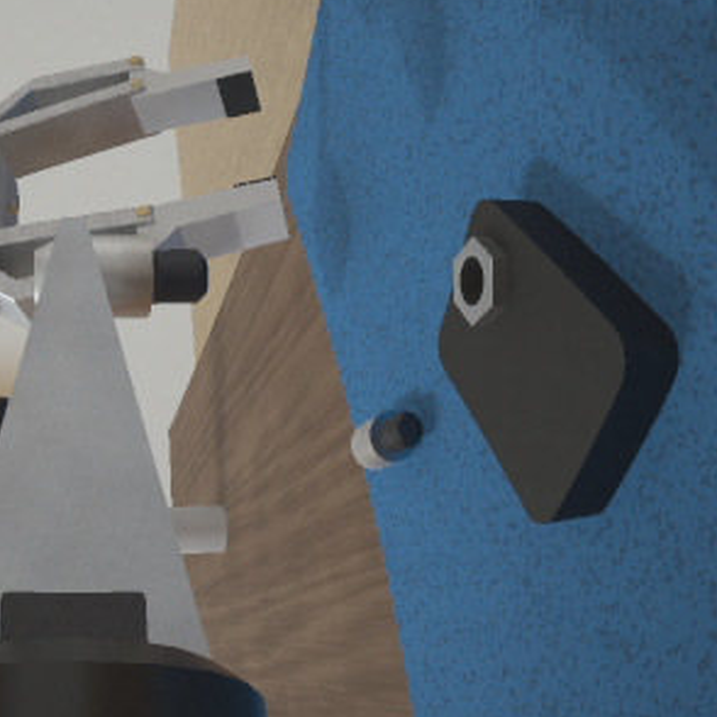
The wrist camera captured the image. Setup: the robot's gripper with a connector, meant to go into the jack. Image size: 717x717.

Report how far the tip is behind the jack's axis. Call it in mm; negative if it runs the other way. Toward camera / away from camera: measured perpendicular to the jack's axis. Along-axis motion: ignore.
0
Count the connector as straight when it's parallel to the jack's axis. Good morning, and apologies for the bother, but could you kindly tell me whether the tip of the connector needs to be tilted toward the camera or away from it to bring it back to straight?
Toward
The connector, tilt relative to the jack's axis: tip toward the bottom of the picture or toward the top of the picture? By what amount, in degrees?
0 deg
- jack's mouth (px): (471, 281)
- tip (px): (204, 276)
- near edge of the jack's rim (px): (484, 281)
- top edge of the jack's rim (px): (471, 256)
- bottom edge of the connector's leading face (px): (204, 295)
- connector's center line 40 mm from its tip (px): (35, 277)
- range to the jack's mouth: 20.6 cm
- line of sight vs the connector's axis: 76 deg
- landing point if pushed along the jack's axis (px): (471, 276)
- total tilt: 4 deg
